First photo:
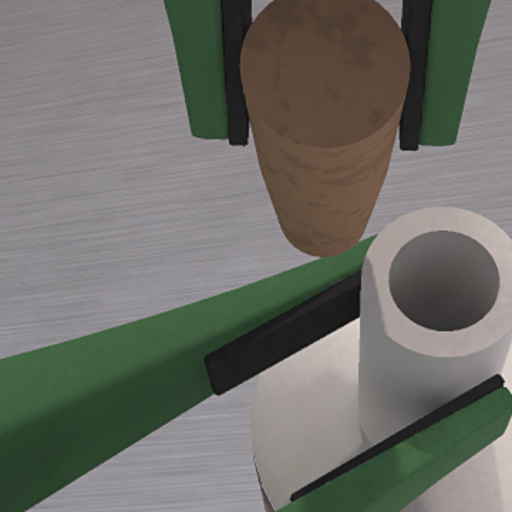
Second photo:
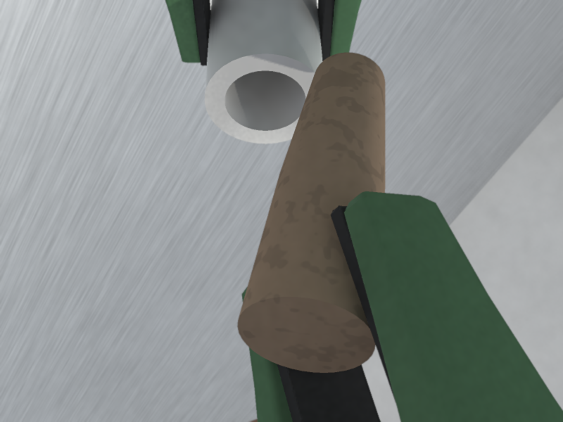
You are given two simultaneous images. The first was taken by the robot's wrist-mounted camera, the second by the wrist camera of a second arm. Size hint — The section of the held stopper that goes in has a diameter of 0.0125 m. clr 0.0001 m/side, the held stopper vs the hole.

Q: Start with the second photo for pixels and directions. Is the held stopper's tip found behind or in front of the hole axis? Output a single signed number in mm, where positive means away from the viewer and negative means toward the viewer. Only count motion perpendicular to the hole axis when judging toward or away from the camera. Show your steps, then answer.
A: The second photo: leading end at (349, 83), hole at (265, 102)
The first photo: leading end at (323, 213), hole at (444, 280)
Let g be the gap along the axis, d the offset away from the second photo's camera, and s the offset to the right in the second photo
s ≈ 12.4 mm
In the second photo it looks -2.5 mm out along the axis: 0.69 g + 0.72 d - 0.07 s = -2.5
In the first photo it looks -14.4 mm across the axis (right is positive): 0.68 d - 0.73 s = -14.4
Solving: g = 5.8 mm, d = -7.9 mm
Answer: -7.9
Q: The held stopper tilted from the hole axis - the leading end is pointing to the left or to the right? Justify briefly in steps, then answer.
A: Leading end at (349, 83)
30 mm back along its center line: (320, 249)
If it were straight, that would be at (373, 268)
The difference has a component of 52.4 px to the left
At about 9.27 px/mm, that's 52.4 / 9.27 = 5.7 mm
Its tail end leans asin(5.7 / 30) = 11° that way, so its leading end points to the right
Answer: right
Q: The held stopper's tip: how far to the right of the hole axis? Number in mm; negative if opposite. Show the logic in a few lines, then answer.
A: Leading end at (349, 83), hole at (265, 102)
Gap along the axis ≈ 5.8 mm
Pushed straight in, it lands at (345, 56)
Its miss has a component of 82.9 px to the right
Scale that way ≈ 6.67 px/mm
Offset = 82.9 / 6.67 = 12.4 mm
Answer: 12.4
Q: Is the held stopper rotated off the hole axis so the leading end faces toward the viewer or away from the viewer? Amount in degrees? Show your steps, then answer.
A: If it were straight, the held stopper would be seen about 42° from end-on
It's seen about 36° from end-on
Its tail end leans 42 - 36 = 6° toward the viewer, so its leading end points away from the viewer
Answer: 6° away
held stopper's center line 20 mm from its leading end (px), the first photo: (324, 153)
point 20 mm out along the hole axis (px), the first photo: (459, 191)
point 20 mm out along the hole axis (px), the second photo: (266, 204)
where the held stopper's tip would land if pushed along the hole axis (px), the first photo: (324, 237)
